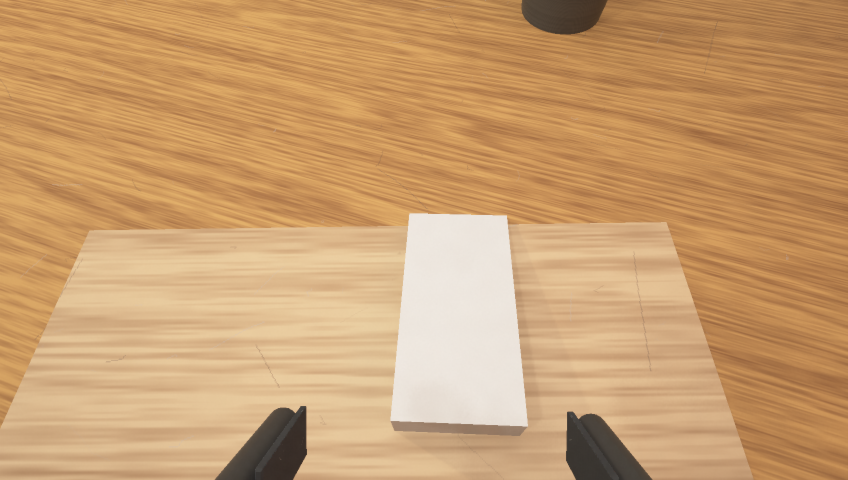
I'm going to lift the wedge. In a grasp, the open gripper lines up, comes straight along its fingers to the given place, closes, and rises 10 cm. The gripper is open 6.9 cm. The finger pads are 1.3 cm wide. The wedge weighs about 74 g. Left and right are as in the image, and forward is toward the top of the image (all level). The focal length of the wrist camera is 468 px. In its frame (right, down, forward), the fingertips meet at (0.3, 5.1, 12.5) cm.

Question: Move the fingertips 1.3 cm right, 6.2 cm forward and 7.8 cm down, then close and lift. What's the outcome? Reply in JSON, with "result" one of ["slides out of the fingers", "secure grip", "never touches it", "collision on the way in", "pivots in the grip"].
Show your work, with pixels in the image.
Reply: Open fingertips: (389, 323) and (534, 325)
Their height above the table: 1.2 cm
Way in: clear.
The fingers overlap it by 1.0 cm from their tips.
Width at the pads: 5.5 cm
Once gripped, the pads press on it head-on.
Weight: about 74 g
Center of mass: (457, 333)
The pads can hold that.
Answer: {"result": "secure grip"}

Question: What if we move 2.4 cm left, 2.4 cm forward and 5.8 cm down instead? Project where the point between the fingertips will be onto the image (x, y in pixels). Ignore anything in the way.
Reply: (373, 395)

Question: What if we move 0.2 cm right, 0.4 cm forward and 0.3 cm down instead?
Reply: (441, 418)
